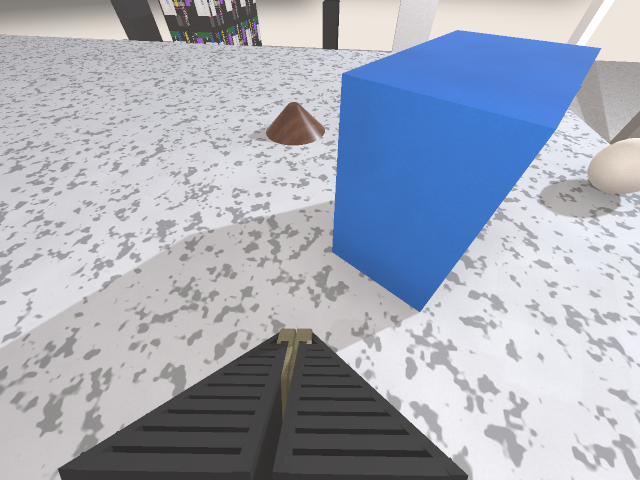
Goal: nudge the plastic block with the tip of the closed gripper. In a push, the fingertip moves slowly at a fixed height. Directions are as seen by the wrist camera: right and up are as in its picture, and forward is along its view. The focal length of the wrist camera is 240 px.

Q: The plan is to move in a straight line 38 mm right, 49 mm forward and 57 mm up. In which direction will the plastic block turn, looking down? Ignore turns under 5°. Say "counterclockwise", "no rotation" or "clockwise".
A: clockwise

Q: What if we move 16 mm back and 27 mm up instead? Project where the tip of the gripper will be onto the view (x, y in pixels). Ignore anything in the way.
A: [292, 292]
